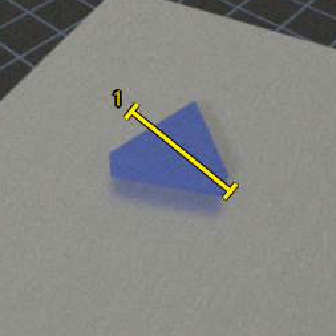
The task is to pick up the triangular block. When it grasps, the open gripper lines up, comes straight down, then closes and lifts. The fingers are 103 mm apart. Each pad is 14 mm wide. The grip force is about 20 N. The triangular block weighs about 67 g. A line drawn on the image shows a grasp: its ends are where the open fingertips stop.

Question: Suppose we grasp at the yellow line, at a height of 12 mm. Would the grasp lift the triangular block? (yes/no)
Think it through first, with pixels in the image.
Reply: Open fingertips: (131, 111) and (230, 191)
Way in: clear.
The fingers overlap it by 15 mm from their tips.
Width at the pads: 65 mm
Once gripped, the pads press on it head-on.
Weight: about 67 g
Center of mass: (176, 152), 14 mm horizontally from the middle of where it's gripped
The pads can hold that.
Answer: yes
